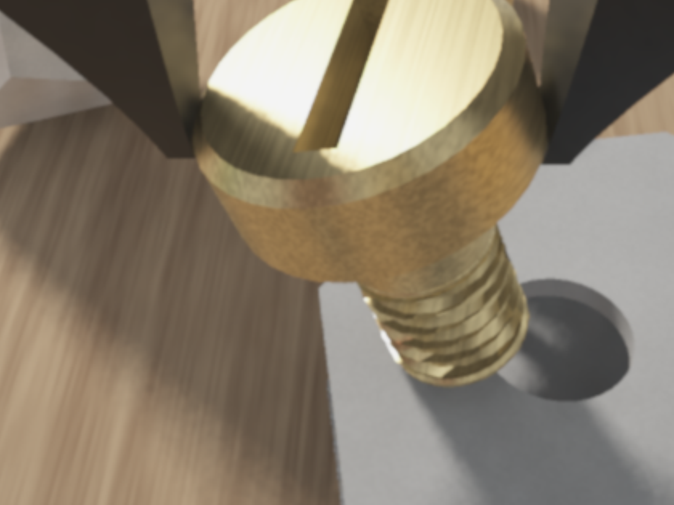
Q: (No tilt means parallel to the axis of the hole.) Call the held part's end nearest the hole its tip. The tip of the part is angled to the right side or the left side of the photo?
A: It is angled to the right side.
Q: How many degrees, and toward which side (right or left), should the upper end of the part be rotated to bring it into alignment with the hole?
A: 17° to the right
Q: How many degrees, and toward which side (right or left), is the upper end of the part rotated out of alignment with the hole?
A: 17° to the left
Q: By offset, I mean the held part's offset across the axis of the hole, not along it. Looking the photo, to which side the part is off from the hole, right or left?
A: Left
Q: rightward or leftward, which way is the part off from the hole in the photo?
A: leftward
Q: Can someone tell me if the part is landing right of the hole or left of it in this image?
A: It's landing left of it.
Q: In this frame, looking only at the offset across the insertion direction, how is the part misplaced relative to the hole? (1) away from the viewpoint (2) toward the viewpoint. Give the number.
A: 2
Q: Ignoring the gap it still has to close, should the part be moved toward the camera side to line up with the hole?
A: No
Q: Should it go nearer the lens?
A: No
